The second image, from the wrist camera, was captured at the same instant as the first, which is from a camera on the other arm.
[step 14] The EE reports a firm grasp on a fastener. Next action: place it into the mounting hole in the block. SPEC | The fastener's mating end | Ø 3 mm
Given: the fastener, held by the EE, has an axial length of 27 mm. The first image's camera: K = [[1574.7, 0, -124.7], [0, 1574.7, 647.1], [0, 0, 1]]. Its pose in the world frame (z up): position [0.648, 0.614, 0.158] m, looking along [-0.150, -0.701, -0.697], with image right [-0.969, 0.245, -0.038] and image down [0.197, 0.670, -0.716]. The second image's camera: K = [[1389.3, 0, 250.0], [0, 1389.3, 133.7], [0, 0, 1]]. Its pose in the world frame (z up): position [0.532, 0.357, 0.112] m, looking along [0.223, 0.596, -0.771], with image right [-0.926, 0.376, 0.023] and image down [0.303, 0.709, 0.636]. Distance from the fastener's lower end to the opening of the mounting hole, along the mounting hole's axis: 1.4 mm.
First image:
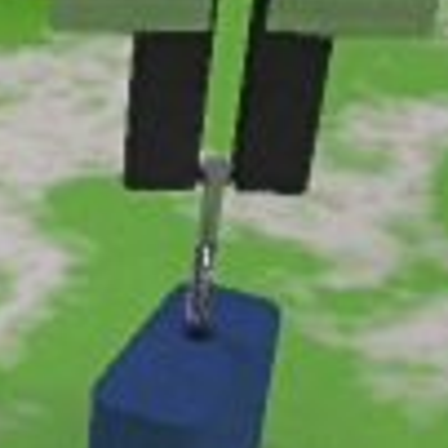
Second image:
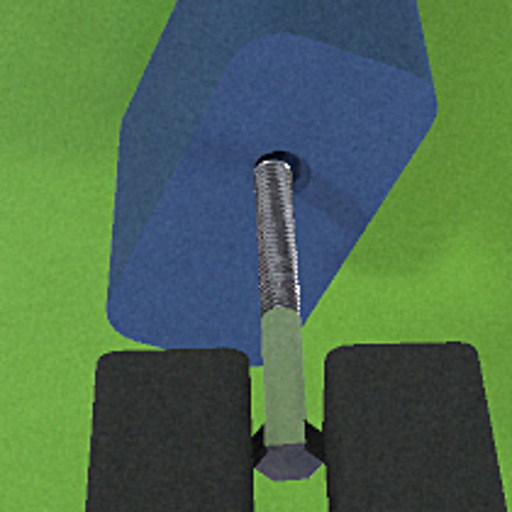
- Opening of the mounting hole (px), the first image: [198, 331]
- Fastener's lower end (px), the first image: [195, 317]
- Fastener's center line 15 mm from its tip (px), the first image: [207, 235]
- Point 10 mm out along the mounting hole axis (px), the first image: [205, 273]
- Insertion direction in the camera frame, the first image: [0.04, 0.72, 0.70]
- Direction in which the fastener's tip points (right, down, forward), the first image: [0.05, 0.62, 0.78]
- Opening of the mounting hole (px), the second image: [278, 174]
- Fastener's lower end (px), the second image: [272, 171]
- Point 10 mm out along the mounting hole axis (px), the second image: [283, 260]
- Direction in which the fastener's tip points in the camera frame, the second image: [-0.03, -0.73, 0.68]
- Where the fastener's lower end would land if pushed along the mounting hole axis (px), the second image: [272, 159]
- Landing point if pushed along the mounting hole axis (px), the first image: [194, 325]
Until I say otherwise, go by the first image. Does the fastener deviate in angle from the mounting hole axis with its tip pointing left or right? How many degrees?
1° left
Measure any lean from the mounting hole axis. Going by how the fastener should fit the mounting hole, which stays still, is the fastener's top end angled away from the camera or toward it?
The top end is angled 7 degrees toward the camera.
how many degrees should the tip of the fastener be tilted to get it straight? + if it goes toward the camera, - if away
+7°
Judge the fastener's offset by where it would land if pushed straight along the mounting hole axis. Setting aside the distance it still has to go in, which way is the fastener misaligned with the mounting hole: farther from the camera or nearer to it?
Farther
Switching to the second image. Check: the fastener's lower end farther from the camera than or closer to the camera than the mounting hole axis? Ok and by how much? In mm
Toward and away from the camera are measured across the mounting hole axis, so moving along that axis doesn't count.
2 mm closer
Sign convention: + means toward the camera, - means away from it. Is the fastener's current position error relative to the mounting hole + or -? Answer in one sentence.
The error is +.
